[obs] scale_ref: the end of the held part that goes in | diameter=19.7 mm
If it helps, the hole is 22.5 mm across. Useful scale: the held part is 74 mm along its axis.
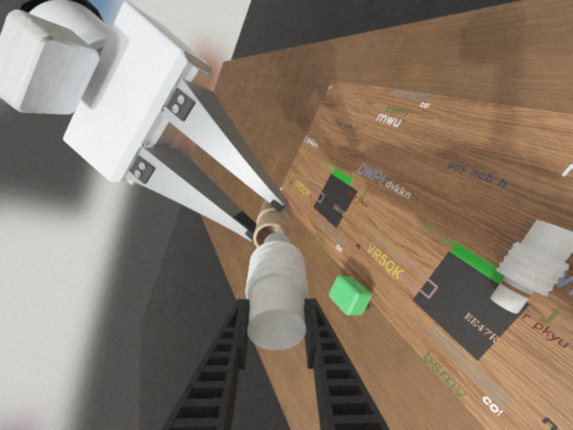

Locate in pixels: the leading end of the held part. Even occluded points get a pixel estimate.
(277,243)
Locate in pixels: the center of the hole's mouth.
(270,239)
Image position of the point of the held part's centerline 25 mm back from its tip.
(277,265)
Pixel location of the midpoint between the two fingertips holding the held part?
(276,309)
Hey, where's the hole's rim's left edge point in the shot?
(256,236)
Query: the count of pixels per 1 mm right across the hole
1.3
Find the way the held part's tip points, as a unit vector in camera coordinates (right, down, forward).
[-0.03, -0.43, 0.90]
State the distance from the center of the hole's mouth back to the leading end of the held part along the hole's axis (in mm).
7
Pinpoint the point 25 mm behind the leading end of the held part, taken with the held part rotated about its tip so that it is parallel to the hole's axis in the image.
(274,263)
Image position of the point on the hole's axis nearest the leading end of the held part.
(269,243)
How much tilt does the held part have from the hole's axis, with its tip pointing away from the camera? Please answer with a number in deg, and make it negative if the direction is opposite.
-3.1
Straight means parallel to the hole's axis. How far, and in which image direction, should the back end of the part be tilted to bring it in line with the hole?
4.3° to the left
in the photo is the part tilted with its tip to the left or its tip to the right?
left
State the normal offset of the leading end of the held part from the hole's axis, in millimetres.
6
